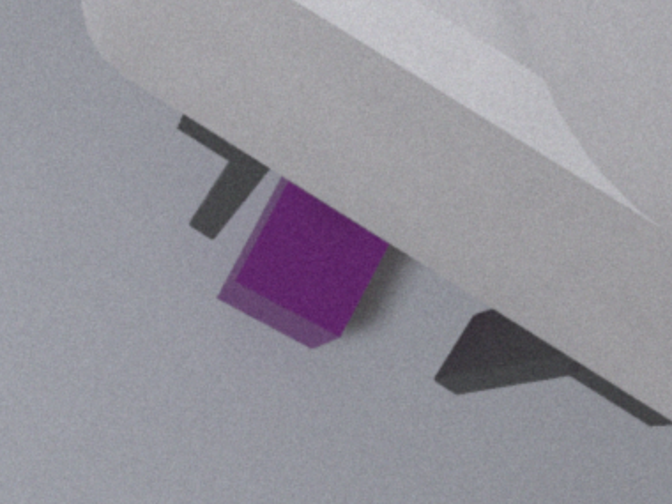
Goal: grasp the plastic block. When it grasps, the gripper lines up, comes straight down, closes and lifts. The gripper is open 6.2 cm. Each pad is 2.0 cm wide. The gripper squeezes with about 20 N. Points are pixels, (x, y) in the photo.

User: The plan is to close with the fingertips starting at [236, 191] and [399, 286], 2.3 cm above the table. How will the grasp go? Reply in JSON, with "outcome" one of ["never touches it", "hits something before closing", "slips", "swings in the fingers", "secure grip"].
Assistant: {"outcome": "secure grip"}
